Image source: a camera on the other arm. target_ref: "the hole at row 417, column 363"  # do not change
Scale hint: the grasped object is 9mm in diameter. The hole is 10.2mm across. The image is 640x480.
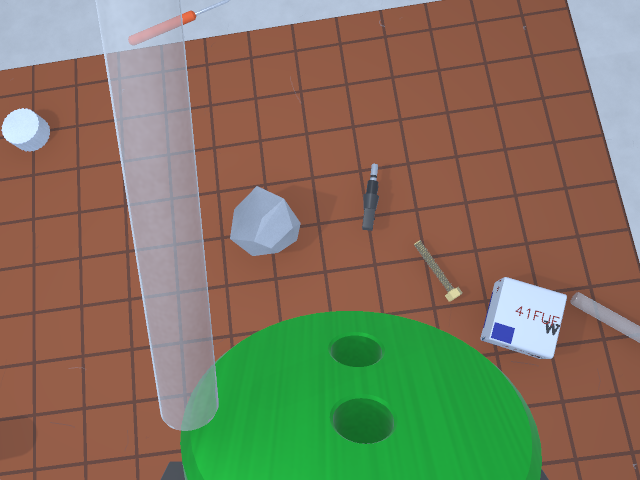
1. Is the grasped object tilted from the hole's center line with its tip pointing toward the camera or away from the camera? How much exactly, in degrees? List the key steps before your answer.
If it were straight, the grasped object would be seen about 48° from end-on
It's seen about 48° from end-on
Its back end leans 48 - 48 = 0°
Answer: 0°

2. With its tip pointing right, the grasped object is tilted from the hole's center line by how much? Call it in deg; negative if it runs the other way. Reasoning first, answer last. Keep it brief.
Tip at (190, 411)
50 mm back along its center line: (150, 90)
If it were straight, that would be at (145, 91)
The difference has a component of 4.2 px right
At about 8.62 px/mm, that's 4.2 / 8.62 = 0.5 mm
Its back end leans asin(0.5 / 50) = 1° that way, so its tip points left
Answer: -1
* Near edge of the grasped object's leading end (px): (187, 430)
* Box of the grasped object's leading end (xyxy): [164, 394, 216, 430]
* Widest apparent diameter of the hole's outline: 62 px
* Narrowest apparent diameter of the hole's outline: 45 px
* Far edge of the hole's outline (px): (358, 396)
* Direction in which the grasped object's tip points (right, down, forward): [-0.01, 0.91, 0.42]
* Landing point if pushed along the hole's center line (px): (192, 426)
